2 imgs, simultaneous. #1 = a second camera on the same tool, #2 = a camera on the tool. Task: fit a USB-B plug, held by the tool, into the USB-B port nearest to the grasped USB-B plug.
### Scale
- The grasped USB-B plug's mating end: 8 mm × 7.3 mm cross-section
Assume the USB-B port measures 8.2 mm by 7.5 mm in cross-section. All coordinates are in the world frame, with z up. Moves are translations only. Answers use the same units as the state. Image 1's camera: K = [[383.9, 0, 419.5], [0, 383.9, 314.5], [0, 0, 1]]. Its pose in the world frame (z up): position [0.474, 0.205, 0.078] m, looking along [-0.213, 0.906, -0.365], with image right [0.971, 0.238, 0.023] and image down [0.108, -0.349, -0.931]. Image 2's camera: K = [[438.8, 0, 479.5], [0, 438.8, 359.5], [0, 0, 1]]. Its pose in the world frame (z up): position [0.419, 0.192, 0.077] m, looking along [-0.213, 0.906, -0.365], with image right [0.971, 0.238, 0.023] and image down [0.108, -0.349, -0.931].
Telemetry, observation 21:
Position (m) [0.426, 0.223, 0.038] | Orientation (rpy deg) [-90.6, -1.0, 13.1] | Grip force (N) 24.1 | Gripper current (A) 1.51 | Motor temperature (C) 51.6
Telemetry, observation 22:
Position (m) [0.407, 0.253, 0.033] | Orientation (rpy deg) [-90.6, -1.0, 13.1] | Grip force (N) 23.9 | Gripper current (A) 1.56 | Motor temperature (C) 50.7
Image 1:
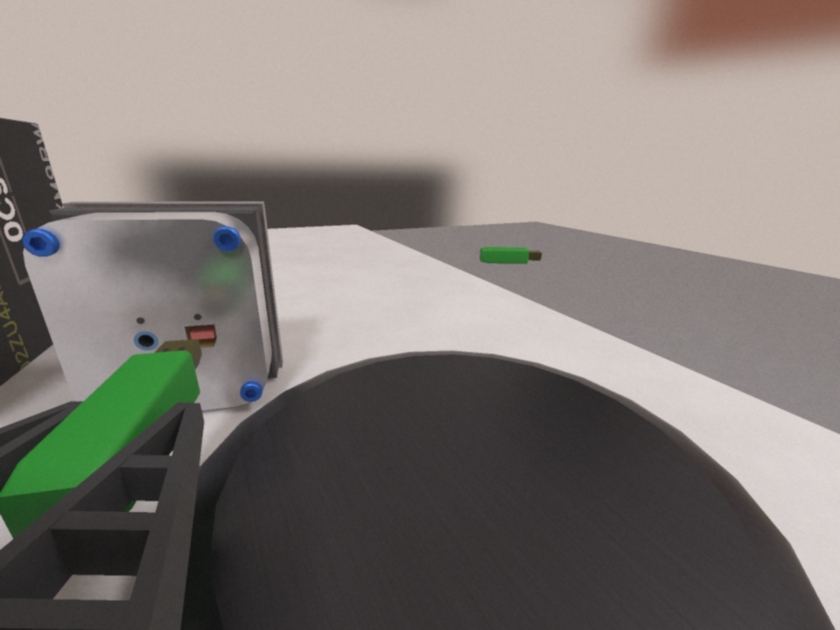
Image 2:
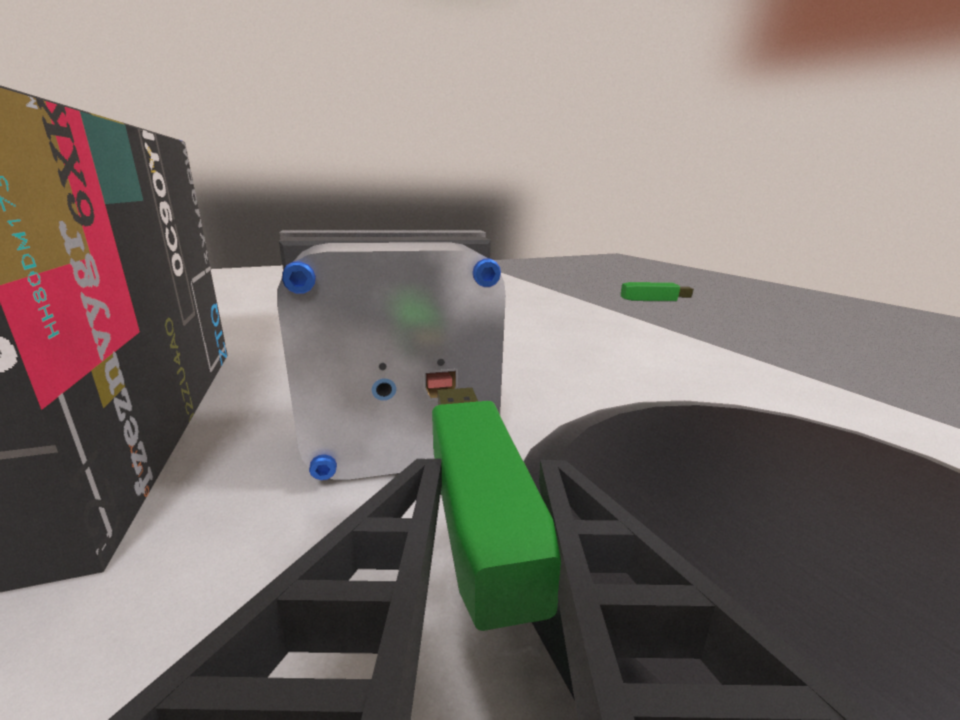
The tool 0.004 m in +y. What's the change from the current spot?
[0.000, 0.004, 0.000]
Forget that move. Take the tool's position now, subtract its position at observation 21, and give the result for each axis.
[-0.019, 0.030, -0.005]
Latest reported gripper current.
1.56 A
